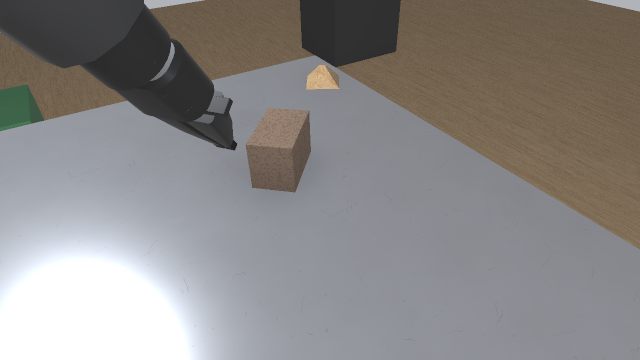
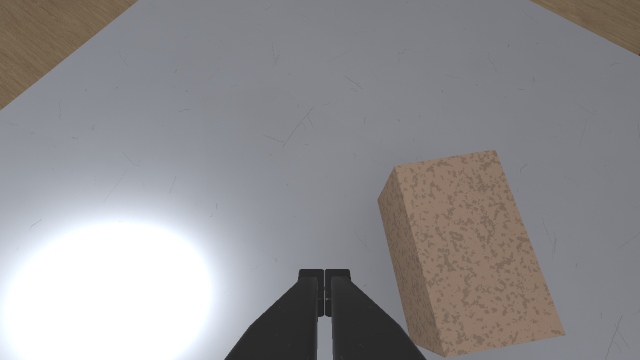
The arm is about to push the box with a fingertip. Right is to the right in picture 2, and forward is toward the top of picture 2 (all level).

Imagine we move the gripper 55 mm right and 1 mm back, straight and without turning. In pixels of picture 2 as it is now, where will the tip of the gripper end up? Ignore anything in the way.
(451, 279)

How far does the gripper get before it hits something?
About 21 mm
